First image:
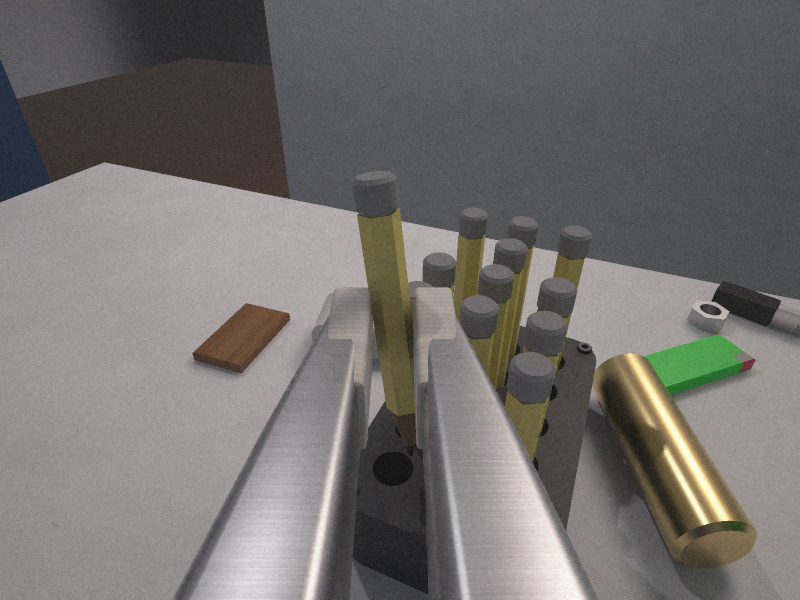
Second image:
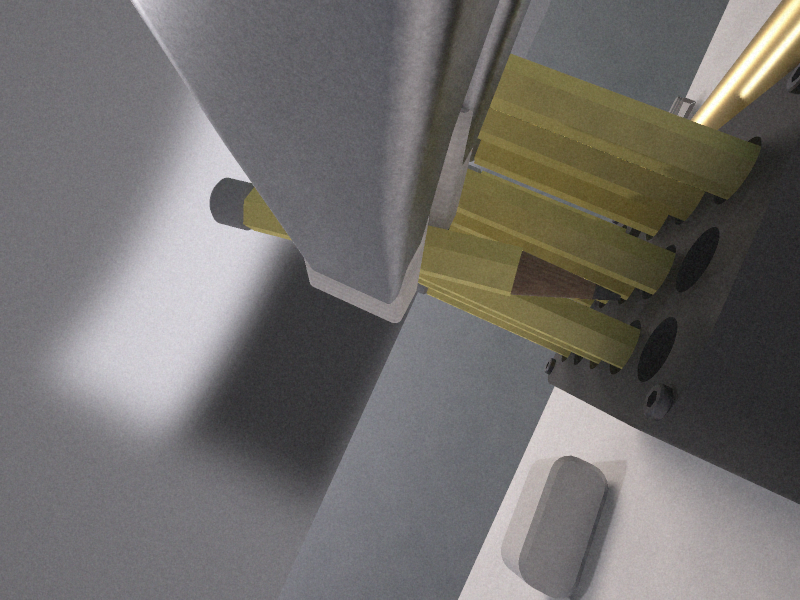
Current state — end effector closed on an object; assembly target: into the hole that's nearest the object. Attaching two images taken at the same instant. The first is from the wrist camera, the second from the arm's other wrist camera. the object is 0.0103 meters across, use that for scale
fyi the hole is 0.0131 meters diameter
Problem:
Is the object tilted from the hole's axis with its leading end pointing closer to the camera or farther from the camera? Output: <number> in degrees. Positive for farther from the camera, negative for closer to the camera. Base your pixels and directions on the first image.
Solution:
-8
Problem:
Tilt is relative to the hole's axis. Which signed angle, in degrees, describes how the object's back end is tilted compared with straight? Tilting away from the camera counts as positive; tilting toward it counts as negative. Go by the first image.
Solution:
+8°
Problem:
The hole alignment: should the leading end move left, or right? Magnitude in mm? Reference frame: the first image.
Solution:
left, 5.6 mm
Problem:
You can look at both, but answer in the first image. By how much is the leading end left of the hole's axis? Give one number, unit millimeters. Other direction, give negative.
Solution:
-5.6
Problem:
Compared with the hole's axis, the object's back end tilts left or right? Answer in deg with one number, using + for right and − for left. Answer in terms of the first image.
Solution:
-6
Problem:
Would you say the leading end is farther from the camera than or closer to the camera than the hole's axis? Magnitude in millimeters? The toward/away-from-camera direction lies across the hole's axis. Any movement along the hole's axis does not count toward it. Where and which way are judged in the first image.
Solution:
closer, 2.3 mm
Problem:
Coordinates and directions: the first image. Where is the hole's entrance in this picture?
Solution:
x=393, y=468
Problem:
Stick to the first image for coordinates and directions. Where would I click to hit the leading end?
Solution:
x=411, y=455
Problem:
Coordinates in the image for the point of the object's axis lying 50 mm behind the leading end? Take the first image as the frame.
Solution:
x=391, y=311
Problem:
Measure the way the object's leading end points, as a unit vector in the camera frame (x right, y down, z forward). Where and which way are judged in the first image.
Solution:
[0.11, 0.89, 0.45]
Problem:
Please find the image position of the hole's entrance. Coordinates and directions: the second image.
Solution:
x=656, y=349
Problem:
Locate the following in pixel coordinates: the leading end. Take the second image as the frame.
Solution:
x=620, y=298
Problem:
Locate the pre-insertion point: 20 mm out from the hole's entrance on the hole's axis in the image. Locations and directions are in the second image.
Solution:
x=553, y=304
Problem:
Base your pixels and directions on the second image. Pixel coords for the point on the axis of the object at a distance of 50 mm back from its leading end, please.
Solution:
x=370, y=236
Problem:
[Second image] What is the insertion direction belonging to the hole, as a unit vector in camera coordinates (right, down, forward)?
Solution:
[0.90, 0.41, -0.13]
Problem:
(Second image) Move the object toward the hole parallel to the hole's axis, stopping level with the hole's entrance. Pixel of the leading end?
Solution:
x=669, y=319
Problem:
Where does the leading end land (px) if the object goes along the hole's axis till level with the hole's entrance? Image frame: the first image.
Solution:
x=410, y=474
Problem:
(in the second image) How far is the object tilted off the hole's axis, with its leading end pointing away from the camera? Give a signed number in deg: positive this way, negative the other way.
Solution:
-3
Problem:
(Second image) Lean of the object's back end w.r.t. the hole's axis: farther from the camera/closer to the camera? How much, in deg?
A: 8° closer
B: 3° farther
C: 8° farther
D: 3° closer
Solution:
B
